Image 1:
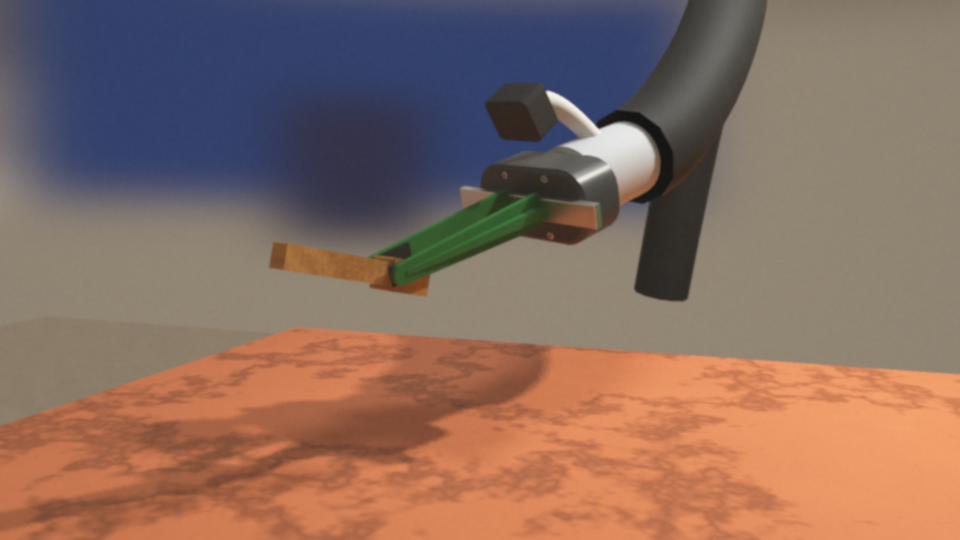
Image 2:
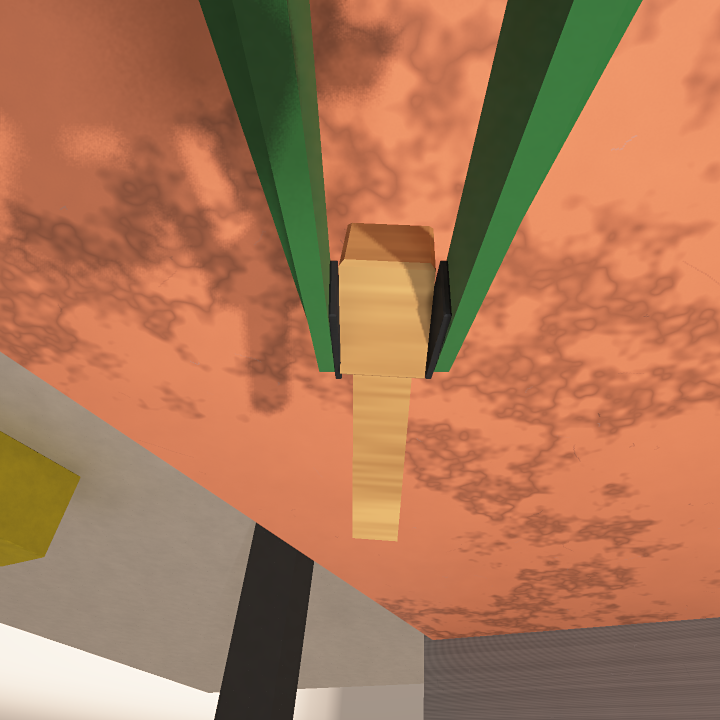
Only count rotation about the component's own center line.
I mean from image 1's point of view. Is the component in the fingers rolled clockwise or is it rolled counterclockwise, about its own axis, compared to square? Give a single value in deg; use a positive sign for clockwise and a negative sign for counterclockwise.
-4

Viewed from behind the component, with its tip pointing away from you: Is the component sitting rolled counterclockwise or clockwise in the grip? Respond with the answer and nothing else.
Clockwise

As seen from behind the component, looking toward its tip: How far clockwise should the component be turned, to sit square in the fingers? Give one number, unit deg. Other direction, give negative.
-4
